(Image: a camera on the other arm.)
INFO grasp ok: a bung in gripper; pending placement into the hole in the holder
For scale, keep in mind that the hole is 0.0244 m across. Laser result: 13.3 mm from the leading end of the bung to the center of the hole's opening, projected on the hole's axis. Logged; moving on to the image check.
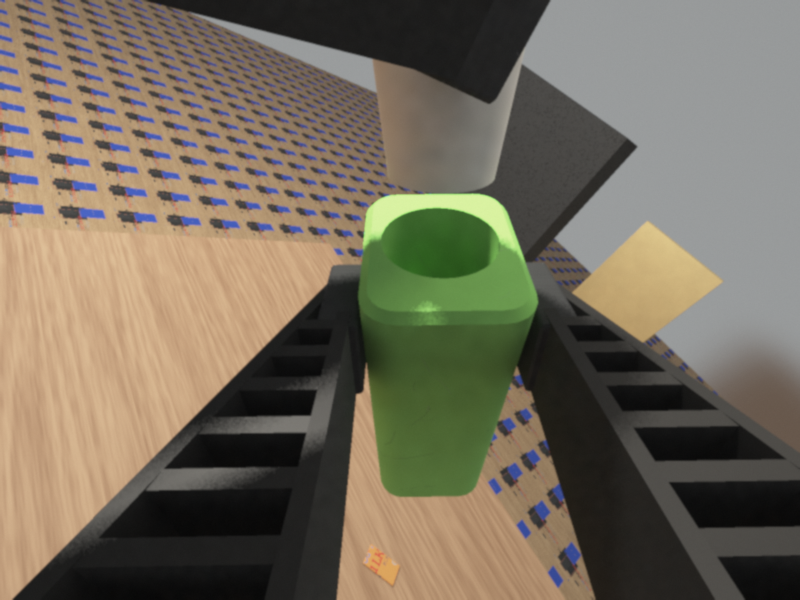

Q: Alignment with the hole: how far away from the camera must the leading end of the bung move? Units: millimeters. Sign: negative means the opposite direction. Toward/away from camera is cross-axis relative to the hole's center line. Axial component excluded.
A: -2.0

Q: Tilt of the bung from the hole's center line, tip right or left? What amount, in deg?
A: right, 1°

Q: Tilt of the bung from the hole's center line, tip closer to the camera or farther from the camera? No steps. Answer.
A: closer

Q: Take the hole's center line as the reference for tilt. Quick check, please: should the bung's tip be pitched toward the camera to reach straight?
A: No

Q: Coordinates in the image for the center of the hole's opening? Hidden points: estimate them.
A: (440, 239)

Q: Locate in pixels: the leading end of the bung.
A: (440, 173)

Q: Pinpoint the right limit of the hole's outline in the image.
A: (499, 242)

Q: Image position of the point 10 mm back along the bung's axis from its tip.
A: (443, 115)

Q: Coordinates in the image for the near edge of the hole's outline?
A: (437, 278)

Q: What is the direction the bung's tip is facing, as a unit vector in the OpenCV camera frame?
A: [0.01, 0.80, 0.60]

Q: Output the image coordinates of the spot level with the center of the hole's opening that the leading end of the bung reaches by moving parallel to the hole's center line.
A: (437, 233)
